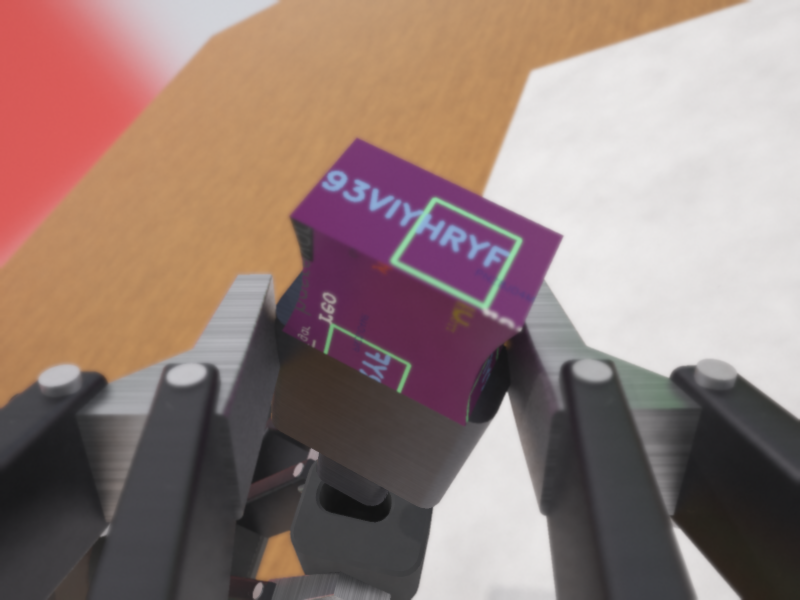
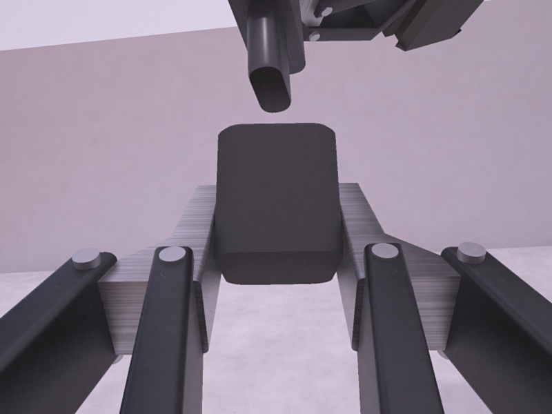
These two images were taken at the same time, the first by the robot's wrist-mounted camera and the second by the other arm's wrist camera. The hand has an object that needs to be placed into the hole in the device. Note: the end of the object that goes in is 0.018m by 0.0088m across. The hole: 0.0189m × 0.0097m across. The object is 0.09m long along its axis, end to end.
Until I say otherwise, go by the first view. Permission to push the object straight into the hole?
Not yet. Swing the object's tail end 9° to the left, pivoting on its leading end. Turn it 13° anticlockwise, as seen from its tail end. Shift the object 1.6 mm away from the viewer. Then push it straight in.

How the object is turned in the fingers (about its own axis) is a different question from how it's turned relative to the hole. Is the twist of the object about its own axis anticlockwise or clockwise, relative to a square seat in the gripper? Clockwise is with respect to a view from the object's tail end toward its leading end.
clockwise
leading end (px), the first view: (352, 478)
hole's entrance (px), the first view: (355, 498)
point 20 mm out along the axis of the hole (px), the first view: (351, 467)
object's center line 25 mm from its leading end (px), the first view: (366, 434)
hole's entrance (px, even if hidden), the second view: (265, 150)
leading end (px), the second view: (270, 91)
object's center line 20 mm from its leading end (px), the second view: (268, 37)
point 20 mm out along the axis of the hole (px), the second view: (264, 81)
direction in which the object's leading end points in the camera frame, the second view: [0.04, 0.87, -0.49]
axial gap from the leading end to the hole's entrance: 17.4 mm
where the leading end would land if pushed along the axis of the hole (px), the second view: (271, 151)
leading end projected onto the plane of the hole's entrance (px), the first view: (355, 504)

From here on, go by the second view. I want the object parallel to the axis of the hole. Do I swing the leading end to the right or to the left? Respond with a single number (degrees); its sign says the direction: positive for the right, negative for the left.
-1

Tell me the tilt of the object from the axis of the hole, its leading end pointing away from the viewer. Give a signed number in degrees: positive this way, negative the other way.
-9

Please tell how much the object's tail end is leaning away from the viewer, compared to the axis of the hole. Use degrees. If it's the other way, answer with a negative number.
9
